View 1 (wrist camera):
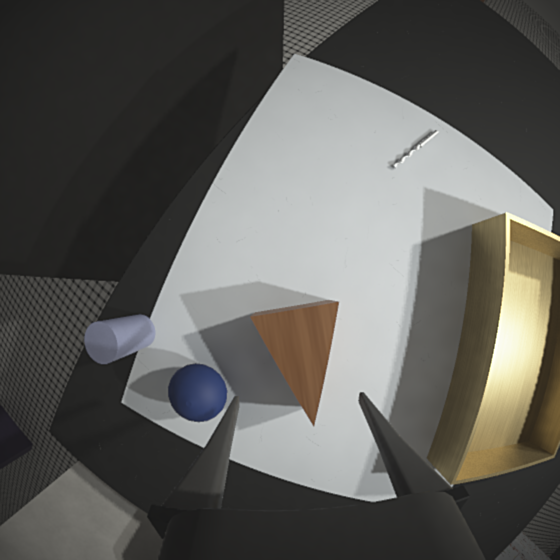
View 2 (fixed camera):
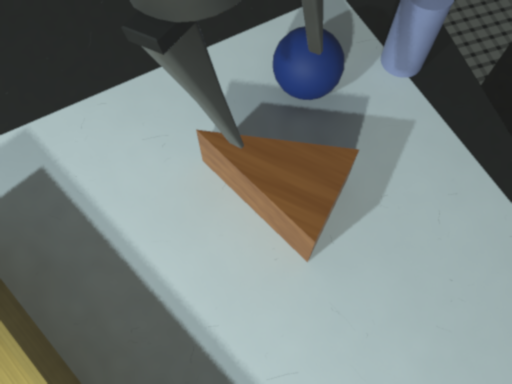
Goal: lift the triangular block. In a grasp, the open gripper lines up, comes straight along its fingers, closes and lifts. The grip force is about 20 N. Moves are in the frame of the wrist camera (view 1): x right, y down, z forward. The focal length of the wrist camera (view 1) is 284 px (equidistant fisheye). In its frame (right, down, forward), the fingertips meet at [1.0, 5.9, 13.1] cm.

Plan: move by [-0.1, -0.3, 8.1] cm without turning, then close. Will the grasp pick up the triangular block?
Yes

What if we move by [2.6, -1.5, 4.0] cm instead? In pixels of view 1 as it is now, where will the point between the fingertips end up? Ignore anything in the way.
[338, 350]

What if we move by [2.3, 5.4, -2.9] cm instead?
[347, 514]

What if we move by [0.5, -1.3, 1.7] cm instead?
[307, 365]

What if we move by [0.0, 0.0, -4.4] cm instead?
[307, 448]

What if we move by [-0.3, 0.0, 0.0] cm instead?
[293, 400]

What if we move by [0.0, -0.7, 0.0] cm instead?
[301, 386]

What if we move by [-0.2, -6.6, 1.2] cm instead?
[295, 267]

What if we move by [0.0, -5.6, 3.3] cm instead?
[296, 286]
